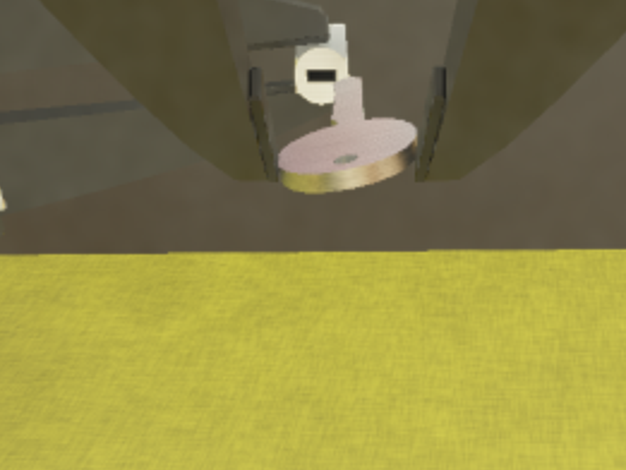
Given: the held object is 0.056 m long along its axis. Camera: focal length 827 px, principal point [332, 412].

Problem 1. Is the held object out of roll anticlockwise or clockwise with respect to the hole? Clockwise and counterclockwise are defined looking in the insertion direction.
anticlockwise
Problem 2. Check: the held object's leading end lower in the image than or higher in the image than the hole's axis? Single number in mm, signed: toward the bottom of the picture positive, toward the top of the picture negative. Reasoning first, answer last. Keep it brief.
Leading end at [347, 82], hole at [321, 76]
Gap along the axis ≈ 12.9 mm
Pushed straight in, it lands at [346, 67]
Its miss has a component of 8.9 px toward the top of the picture
Scale that way ≈ 4.72 px/mm
Offset = 8.9 / 4.72 = 1.9 mm
=> -1.9
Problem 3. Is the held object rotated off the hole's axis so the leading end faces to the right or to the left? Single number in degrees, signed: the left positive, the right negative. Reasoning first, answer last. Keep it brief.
Leading end at [347, 82]
50 mm back along its center line: [347, 165]
If it were straight, that would be at [354, 165]
The difference has a component of 6.6 px to the left
At about 6.23 px/mm, that's 6.6 / 6.23 = 1.1 mm
Its rear end leans asin(1.1 / 50) = 1° that way, so its leading end points to the right
=> -1
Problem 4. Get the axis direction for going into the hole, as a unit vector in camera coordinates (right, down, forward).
[-0.01, -0.59, 0.81]
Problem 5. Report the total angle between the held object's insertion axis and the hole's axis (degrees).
1 degree
